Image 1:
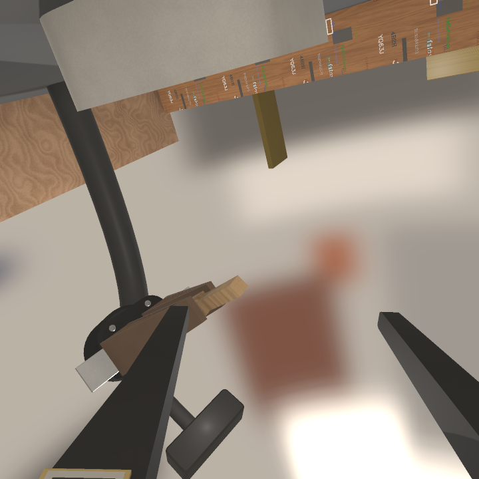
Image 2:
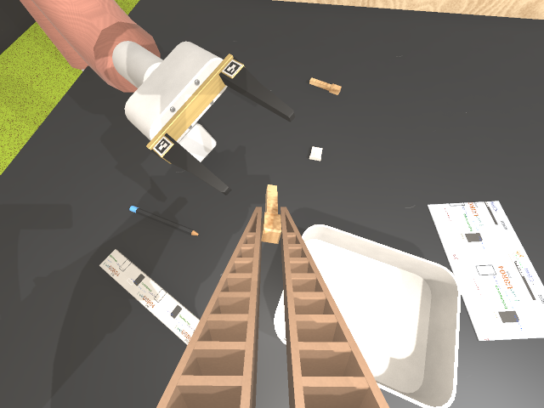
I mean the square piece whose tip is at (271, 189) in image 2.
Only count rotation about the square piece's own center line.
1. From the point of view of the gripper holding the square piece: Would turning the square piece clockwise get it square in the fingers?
no
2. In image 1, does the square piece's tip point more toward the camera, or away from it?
toward
